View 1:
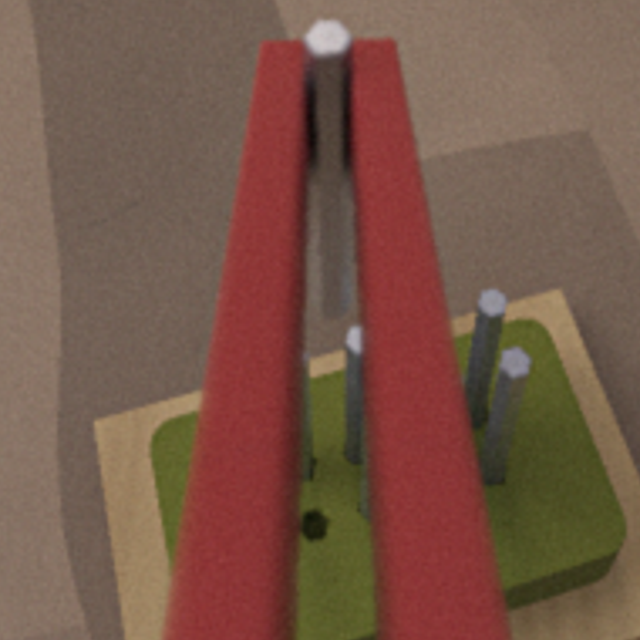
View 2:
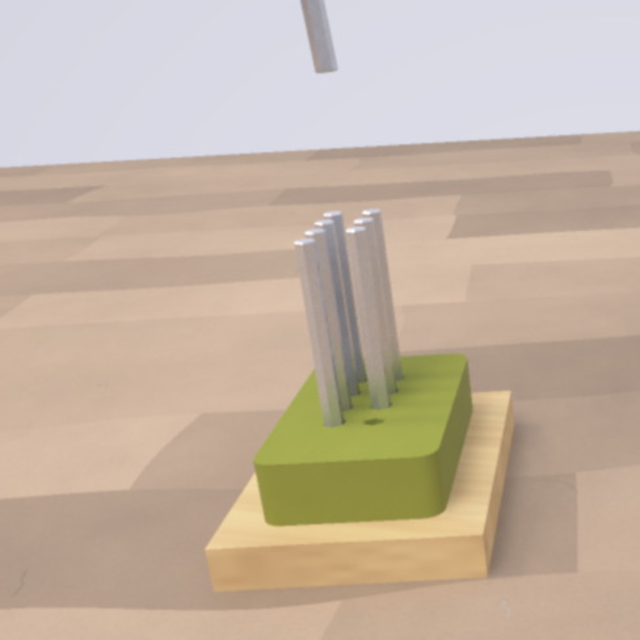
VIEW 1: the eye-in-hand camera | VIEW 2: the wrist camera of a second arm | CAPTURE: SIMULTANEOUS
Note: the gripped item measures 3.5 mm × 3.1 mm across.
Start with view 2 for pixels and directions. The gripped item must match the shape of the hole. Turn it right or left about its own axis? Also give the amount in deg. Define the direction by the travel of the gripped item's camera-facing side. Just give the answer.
15° right
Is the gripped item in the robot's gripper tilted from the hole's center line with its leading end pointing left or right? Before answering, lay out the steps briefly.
Leading end at x=327, y=72
10 mm back along its center line: x=312, y=3
If it were straight, that would be at x=316, y=2
The difference has a component of 4.1 px left
At about 6.71 px/mm, that's 4.1 / 6.71 = 0.6 mm
Its upper end leans asin(0.6 / 10) = 3° that way, so its leading end points right
Answer: right
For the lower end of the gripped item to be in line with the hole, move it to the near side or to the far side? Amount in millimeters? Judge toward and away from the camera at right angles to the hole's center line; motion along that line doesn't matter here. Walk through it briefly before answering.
View 2: leading end at x=327, y=72, hole at x=374, y=420
View 1: leading end at x=332, y=303, hole at x=314, y=524
Let g be the gap along the axis, d the offset away from view 2's camera, and s the offset to the right in view 2
s ≈ 0.6 mm
In view 2 it looks 54.6 mm out along the axis: 0.94 g + 0.34 d = 54.6
In view 1 it looks 2.6 mm across the axis (right is positive): 0.91 d + 0.41 s = 2.6
Solving: g = 57.1 mm, d = 2.6 mm
Answer: 2.6 mm to the near side
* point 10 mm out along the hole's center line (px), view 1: x=312, y=495
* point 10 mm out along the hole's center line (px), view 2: x=366, y=366
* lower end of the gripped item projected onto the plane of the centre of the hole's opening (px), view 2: x=376, y=415
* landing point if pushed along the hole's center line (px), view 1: x=335, y=518
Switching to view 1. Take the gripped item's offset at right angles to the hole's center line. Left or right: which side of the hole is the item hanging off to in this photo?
right
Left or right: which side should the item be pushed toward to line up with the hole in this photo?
left
